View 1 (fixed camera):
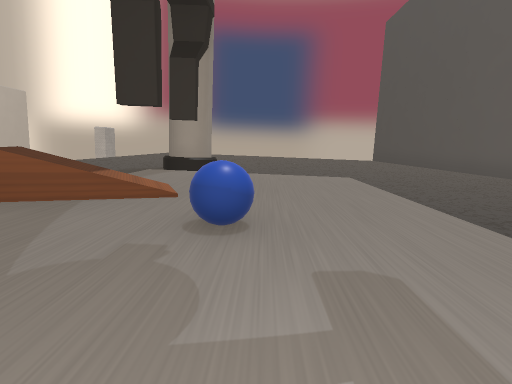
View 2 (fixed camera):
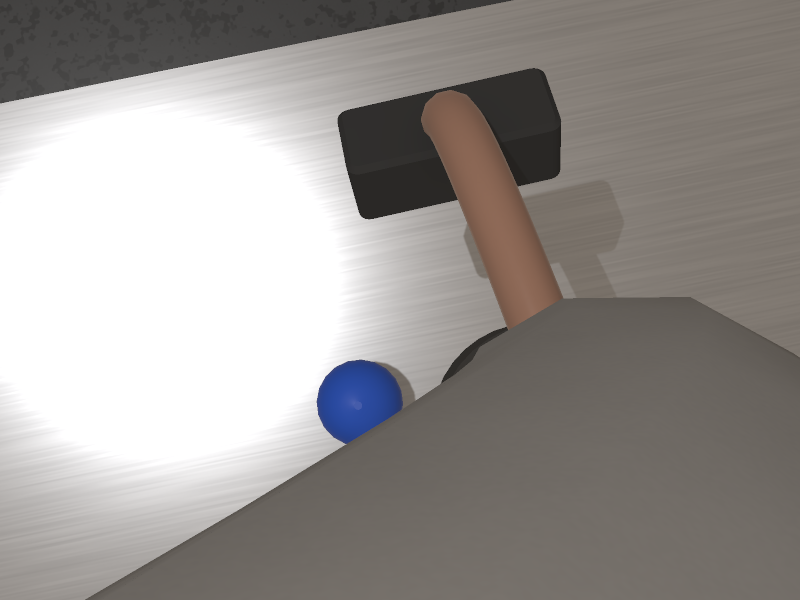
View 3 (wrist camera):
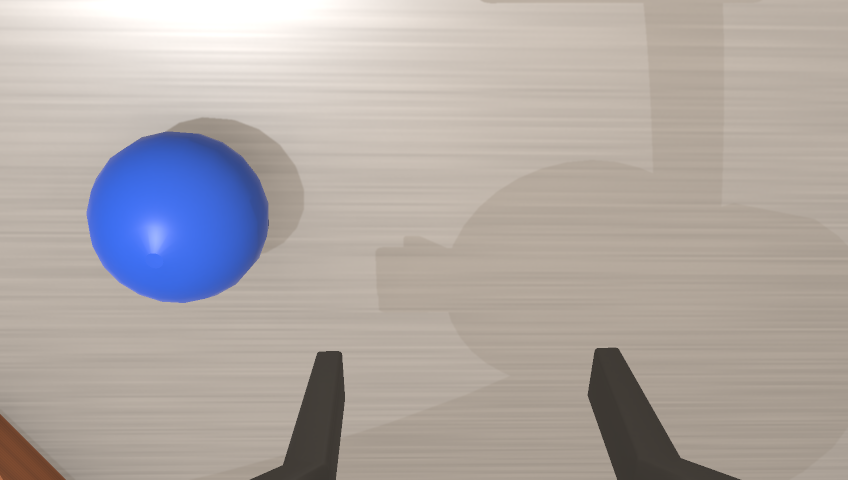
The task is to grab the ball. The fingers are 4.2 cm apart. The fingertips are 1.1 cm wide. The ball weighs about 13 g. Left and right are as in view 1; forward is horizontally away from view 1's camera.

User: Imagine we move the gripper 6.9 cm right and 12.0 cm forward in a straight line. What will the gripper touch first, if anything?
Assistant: Nothing
